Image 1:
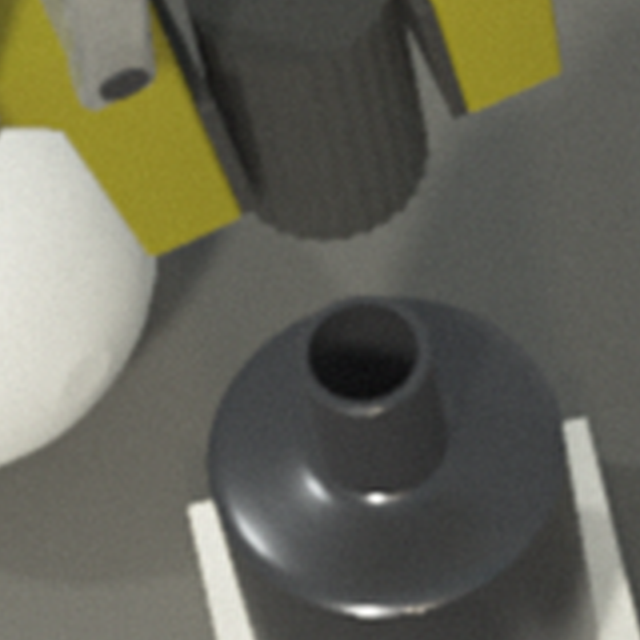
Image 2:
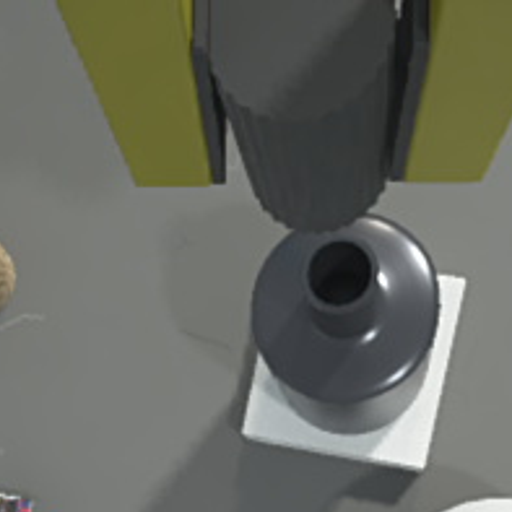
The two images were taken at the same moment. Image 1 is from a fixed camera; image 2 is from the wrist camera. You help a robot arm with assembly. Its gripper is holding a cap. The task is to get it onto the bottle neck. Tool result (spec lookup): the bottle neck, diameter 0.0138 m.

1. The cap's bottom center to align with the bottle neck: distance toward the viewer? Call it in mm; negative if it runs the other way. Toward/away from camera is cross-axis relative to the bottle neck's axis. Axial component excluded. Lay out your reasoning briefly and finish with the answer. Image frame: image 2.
Image 2: bottom at [319, 160], bottle neck at [339, 273]
Image 1: bottom at [329, 154], bottle neck at [363, 352]
Let g be the gap along the axis, d the offset away from image 2's camera, and s the offset to the right in image 2
s ≈ -0.4 mm
In image 2 it looks 14.2 mm out along the axis: 0.3 g + 0.95 d = 14.2
In image 1 it looks 18.9 mm out along the axis: 0.49 g - 0.82 d - 0.31 s = 18.9
Solving: g = 41.4 mm, d = 1.9 mm
Answer: 1.9
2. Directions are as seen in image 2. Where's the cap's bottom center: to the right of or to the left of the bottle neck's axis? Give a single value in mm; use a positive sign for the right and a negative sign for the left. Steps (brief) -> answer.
Bottom at [319, 160], bottle neck at [339, 273]
Gap along the axis ≈ 41.6 mm
Pushed straight on, it lands at [335, 262]
Its miss has a component of 2.6 px to the left
Scale that way ≈ 5.82 px/mm
Offset = 2.6 / 5.82 = 0.4 mm
Answer: -0.4
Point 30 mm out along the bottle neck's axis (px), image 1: [328, 204]
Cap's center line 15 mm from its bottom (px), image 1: [310, 72]
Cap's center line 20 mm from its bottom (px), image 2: [308, 82]
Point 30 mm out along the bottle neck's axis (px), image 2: [330, 207]
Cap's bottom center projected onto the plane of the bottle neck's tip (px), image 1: [376, 364]
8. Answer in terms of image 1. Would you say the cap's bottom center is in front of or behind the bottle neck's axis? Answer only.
In front
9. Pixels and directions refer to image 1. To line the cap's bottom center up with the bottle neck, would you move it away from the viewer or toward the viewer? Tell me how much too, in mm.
Away, 1.6 mm
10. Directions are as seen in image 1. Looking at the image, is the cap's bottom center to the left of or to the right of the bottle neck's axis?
Right
